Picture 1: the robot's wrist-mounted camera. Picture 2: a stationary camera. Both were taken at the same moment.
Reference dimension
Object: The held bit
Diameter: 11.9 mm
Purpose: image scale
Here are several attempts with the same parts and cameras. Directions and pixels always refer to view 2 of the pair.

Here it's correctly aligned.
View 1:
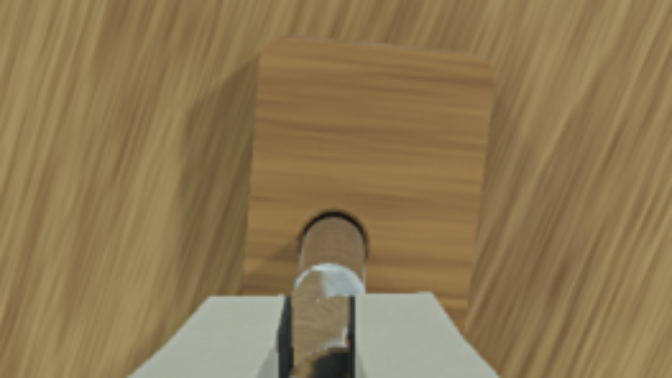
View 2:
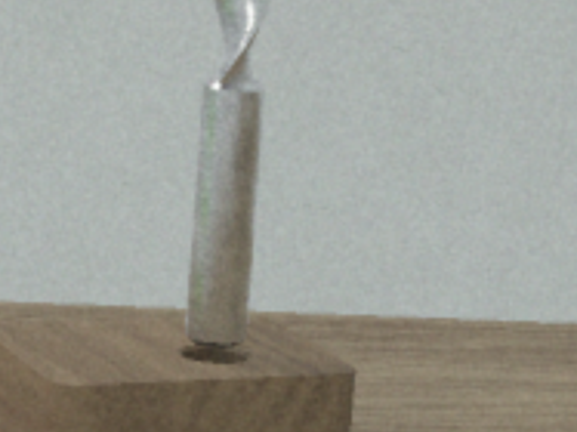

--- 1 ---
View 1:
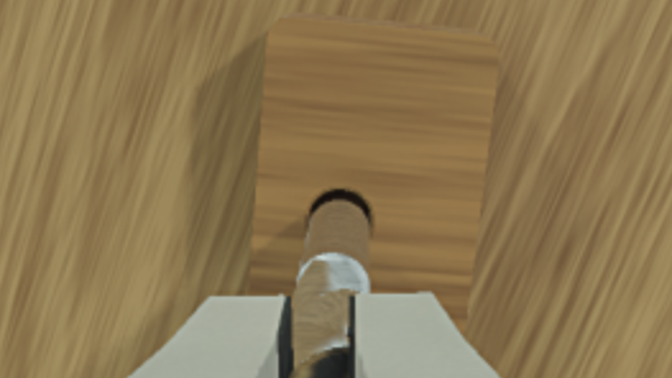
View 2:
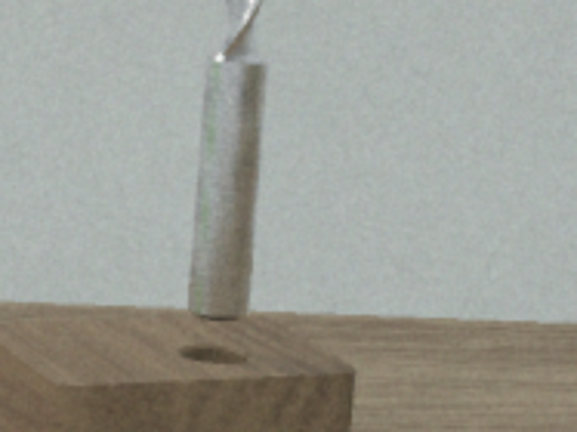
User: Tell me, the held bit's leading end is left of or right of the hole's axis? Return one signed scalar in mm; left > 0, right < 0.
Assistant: -0.1

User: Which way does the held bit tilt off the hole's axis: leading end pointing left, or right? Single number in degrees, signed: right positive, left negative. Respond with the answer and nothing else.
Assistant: 0
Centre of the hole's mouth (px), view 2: (214, 354)
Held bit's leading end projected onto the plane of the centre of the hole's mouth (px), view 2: (214, 353)
